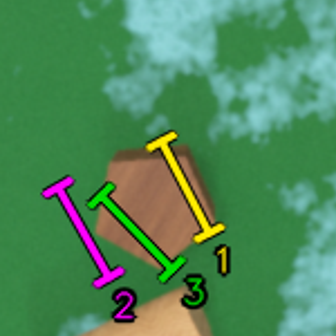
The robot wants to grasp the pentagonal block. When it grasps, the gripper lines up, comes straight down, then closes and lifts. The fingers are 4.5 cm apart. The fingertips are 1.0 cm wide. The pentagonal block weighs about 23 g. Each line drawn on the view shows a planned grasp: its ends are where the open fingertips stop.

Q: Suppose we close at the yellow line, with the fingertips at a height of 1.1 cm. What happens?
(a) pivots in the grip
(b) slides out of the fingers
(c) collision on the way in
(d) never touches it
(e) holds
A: e
